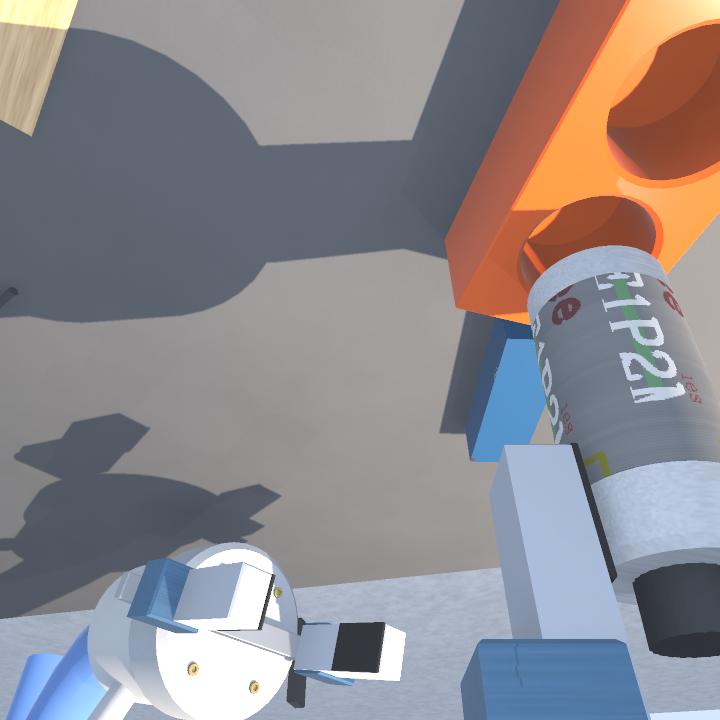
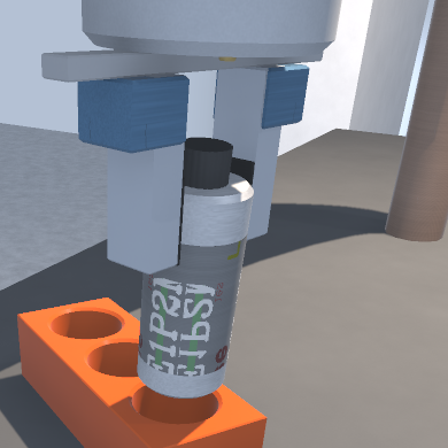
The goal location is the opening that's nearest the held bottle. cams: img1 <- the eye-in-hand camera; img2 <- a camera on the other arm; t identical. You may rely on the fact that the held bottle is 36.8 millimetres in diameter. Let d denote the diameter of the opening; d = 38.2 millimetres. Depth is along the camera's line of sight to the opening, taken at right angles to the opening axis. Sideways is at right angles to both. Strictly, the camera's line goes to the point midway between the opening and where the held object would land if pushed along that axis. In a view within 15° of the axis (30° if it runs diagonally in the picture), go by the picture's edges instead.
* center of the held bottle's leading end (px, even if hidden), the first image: [593, 291]
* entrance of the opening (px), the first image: [588, 256]
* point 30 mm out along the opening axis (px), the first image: [618, 327]
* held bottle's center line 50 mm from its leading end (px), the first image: [640, 444]
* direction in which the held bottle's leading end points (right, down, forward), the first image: [0.03, -0.77, 0.63]
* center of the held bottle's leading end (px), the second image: [180, 376]
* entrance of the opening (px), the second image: [175, 398]
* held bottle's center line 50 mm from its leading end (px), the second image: [192, 264]
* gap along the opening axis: 12.4 mm
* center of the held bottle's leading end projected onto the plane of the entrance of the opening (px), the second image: [178, 402]
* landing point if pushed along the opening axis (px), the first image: [581, 264]

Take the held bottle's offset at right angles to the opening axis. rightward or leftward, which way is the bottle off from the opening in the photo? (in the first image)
leftward

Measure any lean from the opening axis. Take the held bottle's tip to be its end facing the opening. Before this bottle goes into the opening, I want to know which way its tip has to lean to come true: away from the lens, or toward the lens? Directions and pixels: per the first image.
Away from the lens

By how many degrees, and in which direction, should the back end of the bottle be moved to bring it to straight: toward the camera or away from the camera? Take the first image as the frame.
2.5°, toward the camera

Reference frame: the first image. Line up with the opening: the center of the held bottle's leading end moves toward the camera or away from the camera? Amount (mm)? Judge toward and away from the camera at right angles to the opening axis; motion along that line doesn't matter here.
toward, 1.9 mm

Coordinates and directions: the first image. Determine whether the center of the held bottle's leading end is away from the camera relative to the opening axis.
yes

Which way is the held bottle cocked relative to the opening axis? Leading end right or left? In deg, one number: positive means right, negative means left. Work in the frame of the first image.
+3.4

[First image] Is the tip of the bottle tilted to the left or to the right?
The tip is tilted to the right.

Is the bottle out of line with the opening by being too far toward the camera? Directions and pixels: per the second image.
Yes

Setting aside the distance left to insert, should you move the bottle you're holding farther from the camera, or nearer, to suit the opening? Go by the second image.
Farther
